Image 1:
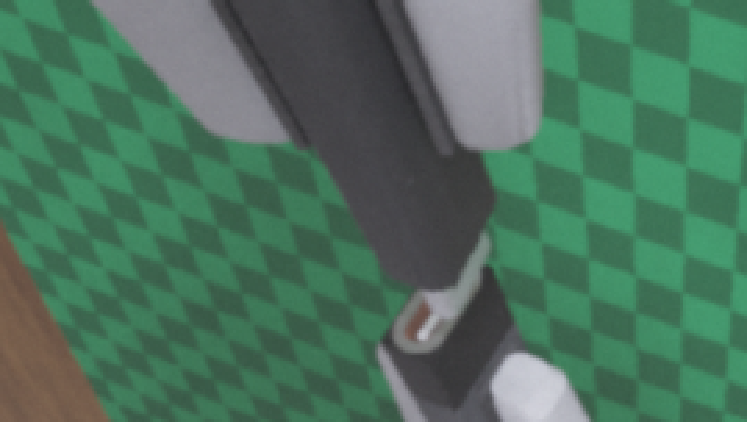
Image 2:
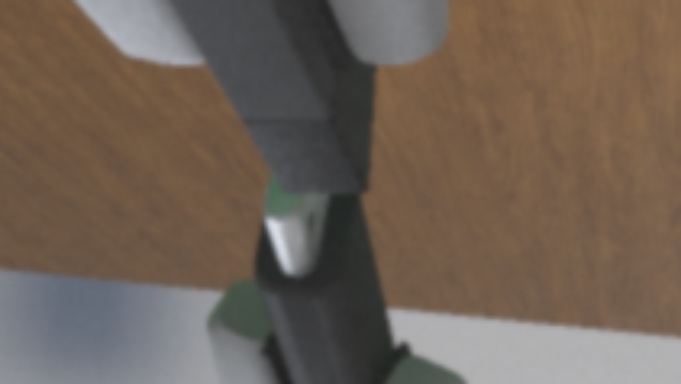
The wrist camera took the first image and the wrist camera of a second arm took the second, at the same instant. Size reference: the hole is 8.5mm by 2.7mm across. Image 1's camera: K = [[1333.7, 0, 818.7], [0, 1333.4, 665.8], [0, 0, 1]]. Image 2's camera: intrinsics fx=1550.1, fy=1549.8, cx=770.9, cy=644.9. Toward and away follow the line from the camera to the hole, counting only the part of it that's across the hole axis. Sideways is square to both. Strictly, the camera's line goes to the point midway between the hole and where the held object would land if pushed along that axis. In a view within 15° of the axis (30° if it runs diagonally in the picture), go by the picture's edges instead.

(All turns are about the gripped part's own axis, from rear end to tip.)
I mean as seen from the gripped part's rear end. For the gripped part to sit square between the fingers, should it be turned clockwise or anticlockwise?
anticlockwise
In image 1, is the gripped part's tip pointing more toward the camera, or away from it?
away
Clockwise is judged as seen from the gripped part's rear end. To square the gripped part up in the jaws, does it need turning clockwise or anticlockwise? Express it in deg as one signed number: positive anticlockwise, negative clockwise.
20
